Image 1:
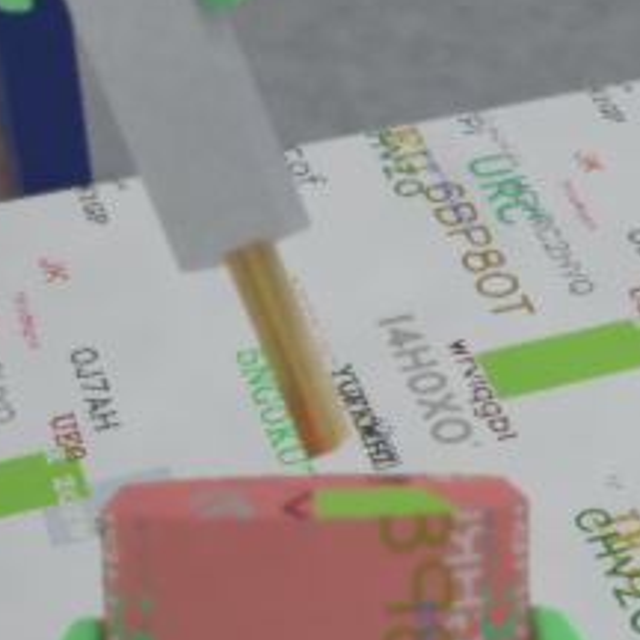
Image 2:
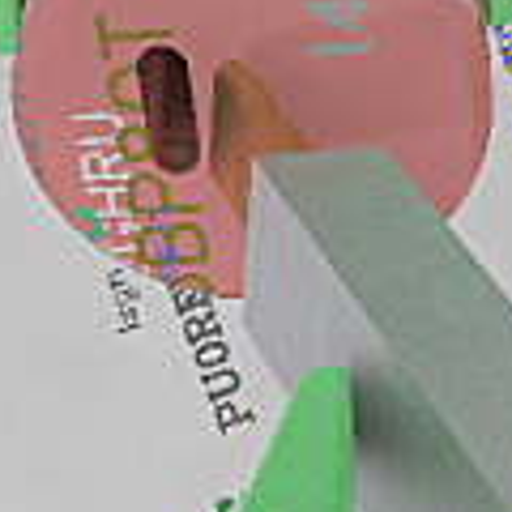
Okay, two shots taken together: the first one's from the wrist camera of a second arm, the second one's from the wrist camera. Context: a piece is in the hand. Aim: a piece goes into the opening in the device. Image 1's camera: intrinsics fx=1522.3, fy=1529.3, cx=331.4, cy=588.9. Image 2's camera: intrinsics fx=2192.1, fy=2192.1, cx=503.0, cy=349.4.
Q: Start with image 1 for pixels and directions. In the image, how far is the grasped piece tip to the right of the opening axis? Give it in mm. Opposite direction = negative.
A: -5.5
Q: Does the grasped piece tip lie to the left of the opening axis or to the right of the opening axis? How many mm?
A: 5.5 mm left
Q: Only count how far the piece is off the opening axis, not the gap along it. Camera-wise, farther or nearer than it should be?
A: Nearer
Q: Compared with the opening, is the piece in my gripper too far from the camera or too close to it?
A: It's too close to the camera.
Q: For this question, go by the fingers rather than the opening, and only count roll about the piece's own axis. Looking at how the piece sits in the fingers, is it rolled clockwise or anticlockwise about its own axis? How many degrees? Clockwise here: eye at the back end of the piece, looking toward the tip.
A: 10° clockwise
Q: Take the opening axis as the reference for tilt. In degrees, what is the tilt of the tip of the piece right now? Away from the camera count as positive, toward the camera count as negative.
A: +4°
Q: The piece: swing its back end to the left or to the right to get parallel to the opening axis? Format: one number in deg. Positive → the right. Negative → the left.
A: 21
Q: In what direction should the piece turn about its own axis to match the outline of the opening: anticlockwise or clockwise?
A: Anticlockwise
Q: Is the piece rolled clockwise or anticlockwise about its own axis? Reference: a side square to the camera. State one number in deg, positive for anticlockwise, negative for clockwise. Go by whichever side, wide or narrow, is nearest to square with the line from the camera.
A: -11
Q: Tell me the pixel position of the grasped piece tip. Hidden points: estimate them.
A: (331, 447)
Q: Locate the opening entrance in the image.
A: (387, 480)
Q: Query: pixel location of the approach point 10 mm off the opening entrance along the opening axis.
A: (385, 380)
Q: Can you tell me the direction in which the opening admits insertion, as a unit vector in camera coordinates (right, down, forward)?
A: [0.02, 0.99, 0.12]
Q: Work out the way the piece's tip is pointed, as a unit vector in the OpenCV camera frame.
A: [0.38, 0.91, 0.16]
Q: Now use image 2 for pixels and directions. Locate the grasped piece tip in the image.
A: (229, 121)
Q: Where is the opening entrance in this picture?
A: (169, 111)
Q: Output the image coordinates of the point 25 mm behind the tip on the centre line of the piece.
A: (329, 261)
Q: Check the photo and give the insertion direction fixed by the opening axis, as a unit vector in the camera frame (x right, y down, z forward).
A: [-0.05, -0.62, 0.78]
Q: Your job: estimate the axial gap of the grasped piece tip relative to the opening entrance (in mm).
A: 3.5
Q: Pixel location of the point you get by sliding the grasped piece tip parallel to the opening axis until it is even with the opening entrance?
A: (230, 100)
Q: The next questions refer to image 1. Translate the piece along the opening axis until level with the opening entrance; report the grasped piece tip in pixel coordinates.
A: (331, 482)
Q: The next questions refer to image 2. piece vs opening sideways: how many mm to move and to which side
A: 5.3 mm, left
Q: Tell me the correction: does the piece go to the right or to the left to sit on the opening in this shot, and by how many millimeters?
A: To the left, 5.3 millimeters
